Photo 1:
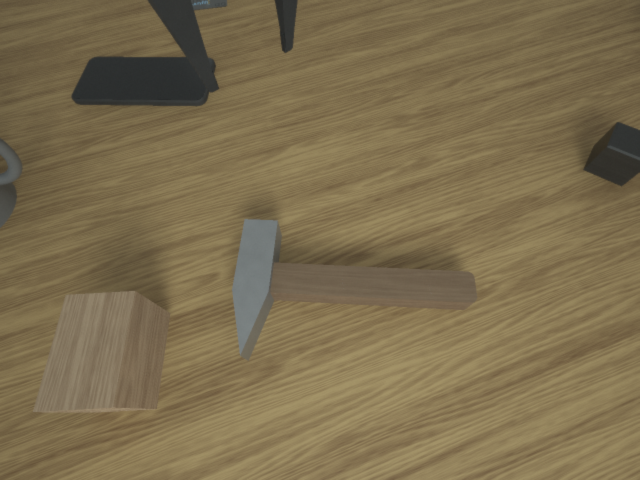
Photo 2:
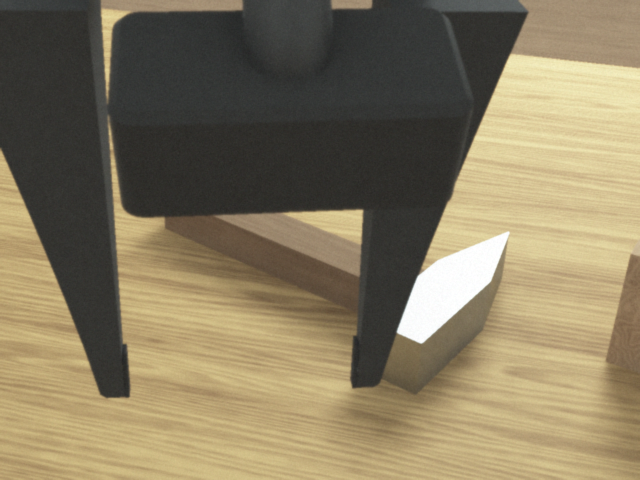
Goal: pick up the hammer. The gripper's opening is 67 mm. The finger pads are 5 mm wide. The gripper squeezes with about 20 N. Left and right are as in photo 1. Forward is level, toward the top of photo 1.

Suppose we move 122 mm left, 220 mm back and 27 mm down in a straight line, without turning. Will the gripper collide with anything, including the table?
Yes
